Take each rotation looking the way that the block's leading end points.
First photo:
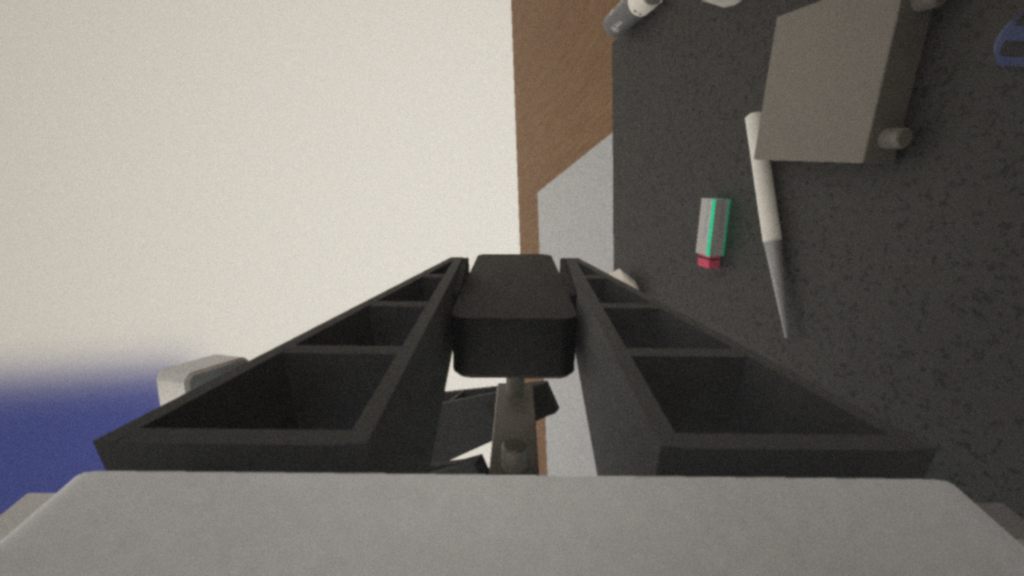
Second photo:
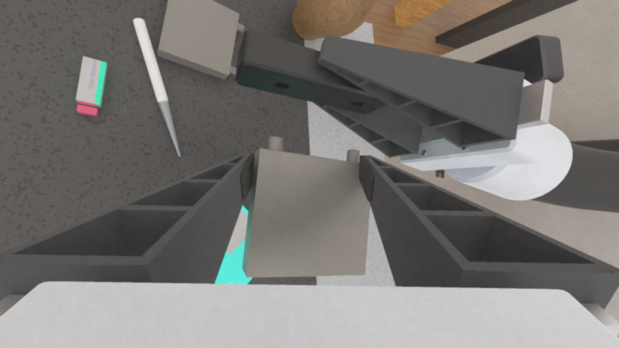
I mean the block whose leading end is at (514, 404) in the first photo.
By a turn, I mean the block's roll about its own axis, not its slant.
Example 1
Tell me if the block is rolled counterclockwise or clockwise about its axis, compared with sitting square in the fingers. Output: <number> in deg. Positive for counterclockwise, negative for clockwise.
-21
